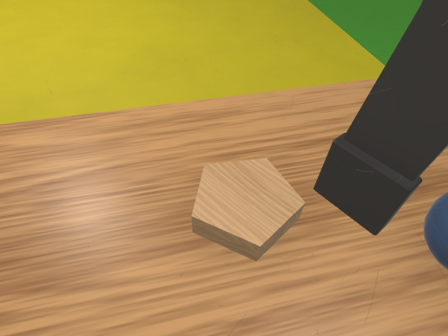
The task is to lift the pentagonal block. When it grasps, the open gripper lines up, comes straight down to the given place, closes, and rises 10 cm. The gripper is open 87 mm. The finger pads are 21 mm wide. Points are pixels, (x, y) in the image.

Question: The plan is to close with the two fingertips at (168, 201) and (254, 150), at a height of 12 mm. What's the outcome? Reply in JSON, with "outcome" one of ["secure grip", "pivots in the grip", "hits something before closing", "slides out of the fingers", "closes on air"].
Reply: {"outcome": "slides out of the fingers"}
